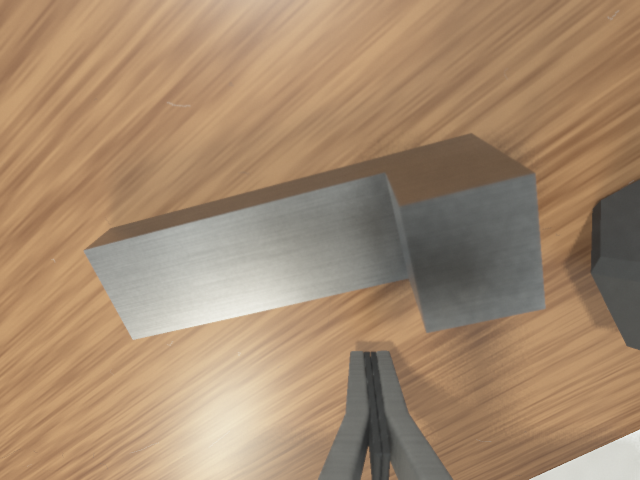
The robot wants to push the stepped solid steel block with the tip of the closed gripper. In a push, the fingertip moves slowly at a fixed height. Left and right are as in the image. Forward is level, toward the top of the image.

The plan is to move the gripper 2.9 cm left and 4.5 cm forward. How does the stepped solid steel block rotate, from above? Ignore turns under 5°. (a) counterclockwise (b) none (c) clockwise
c
